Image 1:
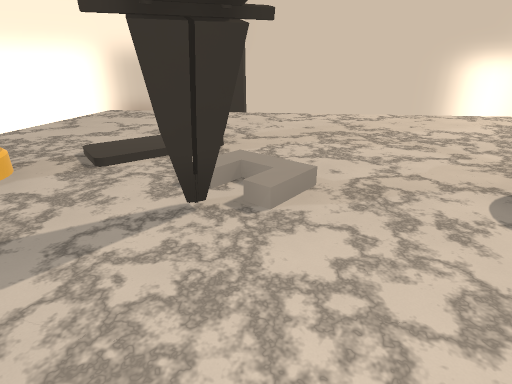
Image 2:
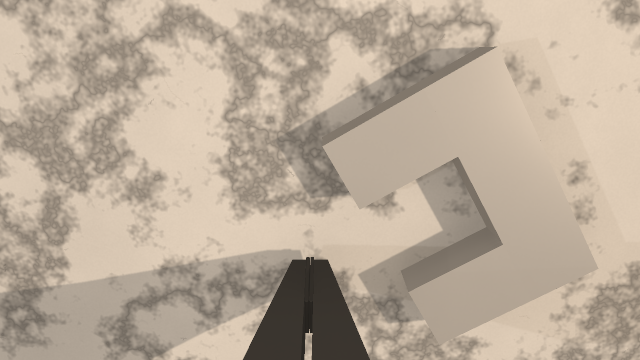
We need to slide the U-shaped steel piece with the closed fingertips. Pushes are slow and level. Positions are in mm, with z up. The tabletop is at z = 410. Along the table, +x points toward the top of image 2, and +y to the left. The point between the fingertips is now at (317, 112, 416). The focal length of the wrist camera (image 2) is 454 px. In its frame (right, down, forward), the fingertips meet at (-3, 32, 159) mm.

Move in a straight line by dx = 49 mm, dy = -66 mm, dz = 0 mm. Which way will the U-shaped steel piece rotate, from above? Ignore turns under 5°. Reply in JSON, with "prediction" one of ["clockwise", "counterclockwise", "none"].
{"prediction": "clockwise"}

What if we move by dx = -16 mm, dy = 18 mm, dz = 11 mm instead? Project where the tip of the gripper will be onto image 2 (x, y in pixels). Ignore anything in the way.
(256, 330)

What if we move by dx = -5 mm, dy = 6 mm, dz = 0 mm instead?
(293, 285)

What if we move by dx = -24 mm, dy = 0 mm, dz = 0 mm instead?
(310, 331)

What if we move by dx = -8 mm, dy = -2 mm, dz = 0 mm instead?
(316, 293)
